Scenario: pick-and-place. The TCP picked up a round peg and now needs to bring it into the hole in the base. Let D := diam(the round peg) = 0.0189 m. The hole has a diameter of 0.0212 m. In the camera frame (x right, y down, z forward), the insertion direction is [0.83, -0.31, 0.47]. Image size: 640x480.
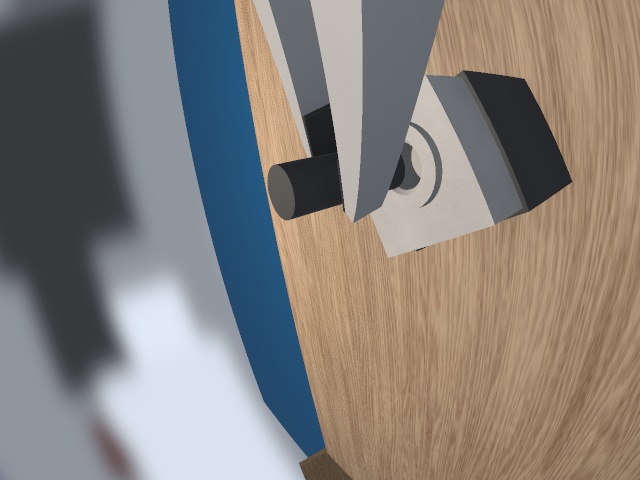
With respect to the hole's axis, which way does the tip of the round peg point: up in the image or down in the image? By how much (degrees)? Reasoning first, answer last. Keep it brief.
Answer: Tip at [388, 166]
30 mm back along its center line: [328, 180]
If it were straight, that would be at [328, 181]
The difference has a component of 1.3 px up in the image
At about 2.78 px/mm, that's 1.3 / 2.78 = 0.5 mm
Its tail end leans asin(0.5 / 30) = 1° that way, so its tip points down in the image
Final answer: 1° down
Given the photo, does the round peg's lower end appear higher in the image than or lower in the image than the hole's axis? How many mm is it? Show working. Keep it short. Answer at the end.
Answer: Tip at [388, 166], hole at [400, 166]
Gap along the axis ≈ 7.4 mm
Pushed straight in, it lands at [400, 163]
Its miss has a component of 2.8 px up in the image
Scale that way ≈ 2.35 px/mm
Offset = 2.8 / 2.35 = 1.2 mm
Final answer: 1.2 mm higher
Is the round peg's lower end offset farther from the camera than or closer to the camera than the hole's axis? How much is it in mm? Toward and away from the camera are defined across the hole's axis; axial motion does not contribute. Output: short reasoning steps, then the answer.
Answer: Tip at [388, 166], hole at [400, 166]
Gap along the axis ≈ 7.4 mm
Pushed straight in, it lands at [400, 163]
Its miss has a component of 1.1 px closer to the camera
Scale that way ≈ 1.64 px/mm
Offset = 1.1 / 1.64 = 0.7 mm
Final answer: 0.7 mm closer
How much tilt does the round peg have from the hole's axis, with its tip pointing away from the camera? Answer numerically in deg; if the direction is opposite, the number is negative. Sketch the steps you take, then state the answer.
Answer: Tip at [388, 166]
30 mm back along its center line: [328, 180]
If it were straight, that would be at [328, 181]
The difference has a component of 0.7 px closer to the camera
At about 1.5 px/mm, that's 0.7 / 1.5 = 0.5 mm
Its tail end leans asin(0.5 / 30) = 1° that way, so its tip points farther from the camera
Final answer: 1
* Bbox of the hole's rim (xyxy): [382, 142, 418, 190]
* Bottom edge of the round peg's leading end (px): [393, 188]
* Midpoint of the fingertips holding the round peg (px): [343, 184]
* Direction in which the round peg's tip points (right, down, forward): [0.82, -0.29, 0.49]
